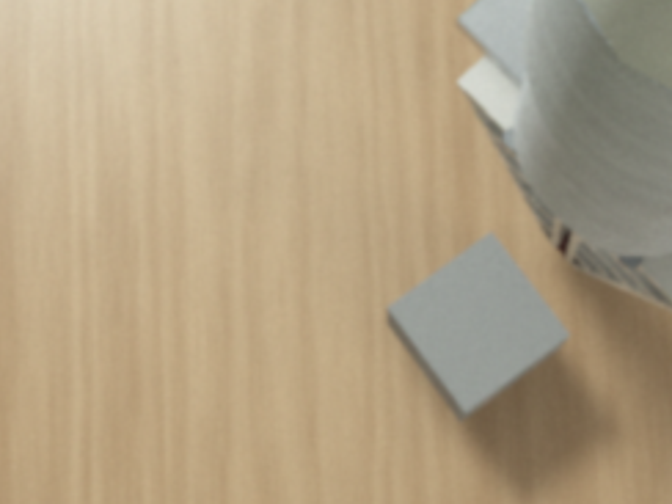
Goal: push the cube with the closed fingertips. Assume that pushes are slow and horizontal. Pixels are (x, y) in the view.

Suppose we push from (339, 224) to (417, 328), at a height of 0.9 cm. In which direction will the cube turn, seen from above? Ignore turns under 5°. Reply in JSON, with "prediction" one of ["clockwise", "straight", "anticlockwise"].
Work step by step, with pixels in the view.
In the view, it goes mostly down.
The center of mass is at (475, 329). Projected to the push's height, it's at (473, 333).
The push's line passes left of the center of mass.
Pushing down, left of the center of mass, turns it counterclockwise.
Answer: {"prediction": "anticlockwise"}
